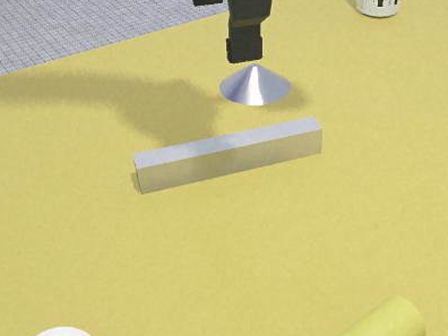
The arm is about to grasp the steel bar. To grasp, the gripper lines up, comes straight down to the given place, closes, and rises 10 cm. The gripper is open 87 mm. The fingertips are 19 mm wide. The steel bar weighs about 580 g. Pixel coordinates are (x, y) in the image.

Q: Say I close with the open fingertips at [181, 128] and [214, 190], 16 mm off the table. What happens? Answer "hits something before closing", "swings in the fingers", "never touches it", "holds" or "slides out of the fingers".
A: holds
